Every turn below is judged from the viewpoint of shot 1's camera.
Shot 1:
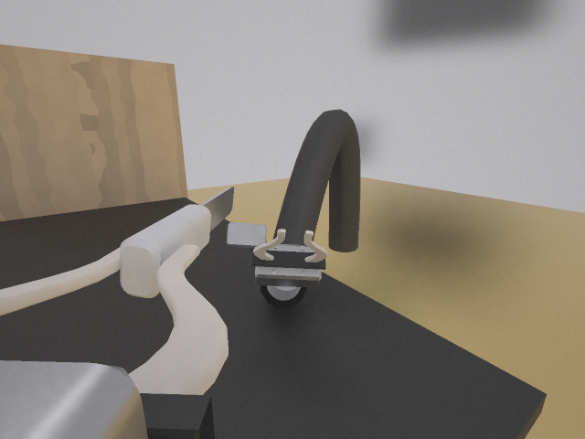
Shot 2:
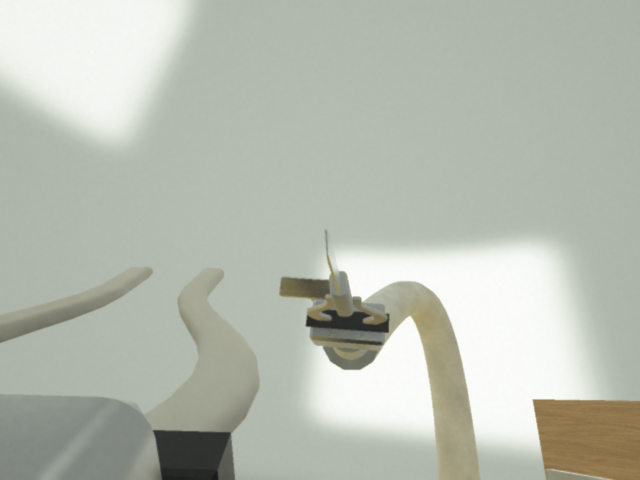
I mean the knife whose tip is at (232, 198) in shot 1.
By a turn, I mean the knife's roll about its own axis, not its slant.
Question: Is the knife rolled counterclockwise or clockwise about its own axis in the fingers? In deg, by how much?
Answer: Clockwise, 8°
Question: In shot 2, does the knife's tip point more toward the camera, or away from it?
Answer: Toward
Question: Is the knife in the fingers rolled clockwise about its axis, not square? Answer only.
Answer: Yes
